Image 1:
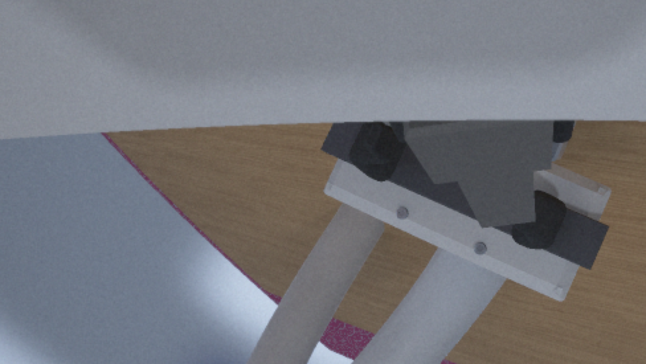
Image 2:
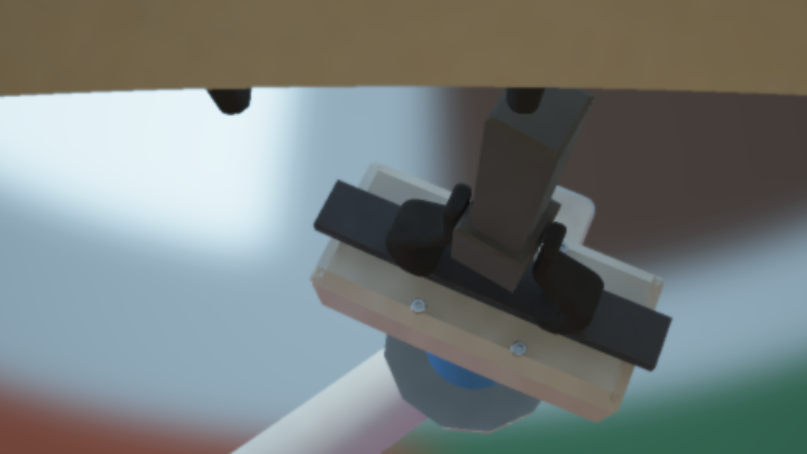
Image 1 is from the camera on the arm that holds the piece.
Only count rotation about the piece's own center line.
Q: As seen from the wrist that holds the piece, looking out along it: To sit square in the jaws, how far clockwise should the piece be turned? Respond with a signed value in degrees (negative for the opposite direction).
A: 7
